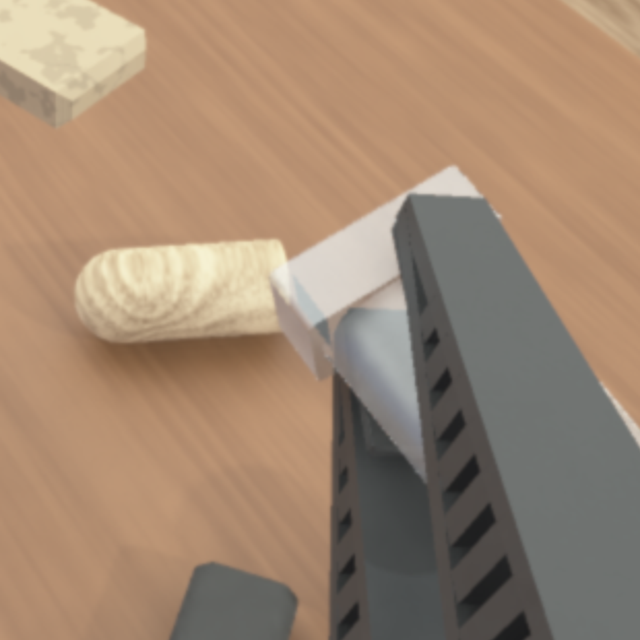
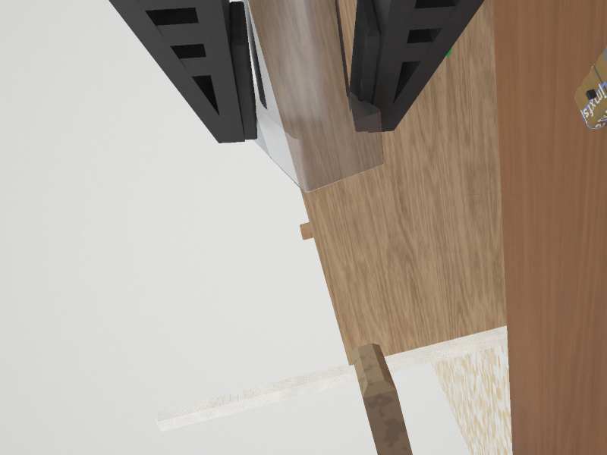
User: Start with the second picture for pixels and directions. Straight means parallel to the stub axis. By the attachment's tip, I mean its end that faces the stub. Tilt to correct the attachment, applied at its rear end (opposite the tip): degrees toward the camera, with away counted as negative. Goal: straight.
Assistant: -21°
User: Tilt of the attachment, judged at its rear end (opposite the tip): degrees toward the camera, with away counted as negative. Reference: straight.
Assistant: 21°
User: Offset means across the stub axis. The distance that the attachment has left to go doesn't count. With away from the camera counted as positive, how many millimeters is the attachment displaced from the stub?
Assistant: -3.7 mm
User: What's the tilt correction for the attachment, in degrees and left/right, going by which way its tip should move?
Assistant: 5° right
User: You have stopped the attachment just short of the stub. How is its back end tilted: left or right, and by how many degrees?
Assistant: Right, 5°
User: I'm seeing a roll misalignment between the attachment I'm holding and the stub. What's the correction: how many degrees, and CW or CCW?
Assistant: 18° CW
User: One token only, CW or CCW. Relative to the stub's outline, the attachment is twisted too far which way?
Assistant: CCW
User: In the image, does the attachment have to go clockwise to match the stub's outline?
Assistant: Yes.
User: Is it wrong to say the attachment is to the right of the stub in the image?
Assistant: Yes
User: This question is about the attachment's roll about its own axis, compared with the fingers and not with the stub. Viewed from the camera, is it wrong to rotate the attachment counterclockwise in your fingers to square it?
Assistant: Yes
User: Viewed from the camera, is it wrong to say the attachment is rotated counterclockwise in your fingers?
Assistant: No
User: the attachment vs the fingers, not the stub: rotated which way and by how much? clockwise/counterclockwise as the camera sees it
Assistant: counterclockwise, 20°
